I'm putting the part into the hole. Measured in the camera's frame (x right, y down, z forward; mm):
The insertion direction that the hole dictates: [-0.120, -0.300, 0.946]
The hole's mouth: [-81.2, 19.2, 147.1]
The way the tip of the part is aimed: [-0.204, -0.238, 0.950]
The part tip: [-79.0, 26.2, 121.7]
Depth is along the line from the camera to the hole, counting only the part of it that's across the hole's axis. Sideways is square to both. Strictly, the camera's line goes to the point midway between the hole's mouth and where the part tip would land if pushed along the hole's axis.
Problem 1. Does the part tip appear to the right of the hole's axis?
No
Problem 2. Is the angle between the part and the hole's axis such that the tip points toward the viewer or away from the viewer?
Away
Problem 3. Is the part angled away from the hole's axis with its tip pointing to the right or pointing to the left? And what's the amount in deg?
1° left
